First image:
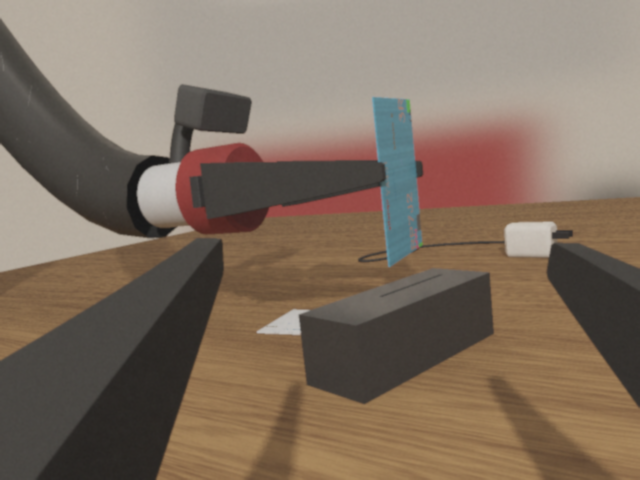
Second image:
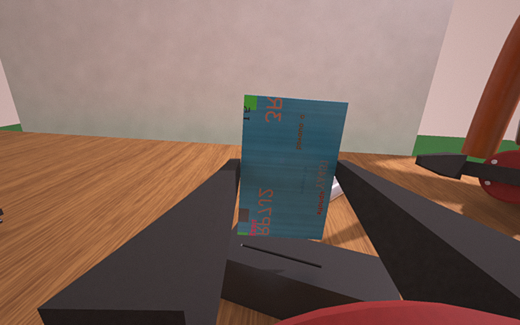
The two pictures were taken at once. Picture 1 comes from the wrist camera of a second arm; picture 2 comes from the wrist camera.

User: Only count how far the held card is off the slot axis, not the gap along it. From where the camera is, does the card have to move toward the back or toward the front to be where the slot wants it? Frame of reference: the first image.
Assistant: front

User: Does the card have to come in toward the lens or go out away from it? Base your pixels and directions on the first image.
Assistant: in

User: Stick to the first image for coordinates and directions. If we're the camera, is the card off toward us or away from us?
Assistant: away from us

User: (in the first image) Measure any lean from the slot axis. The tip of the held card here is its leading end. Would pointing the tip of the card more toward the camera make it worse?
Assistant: No

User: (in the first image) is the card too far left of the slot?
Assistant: yes
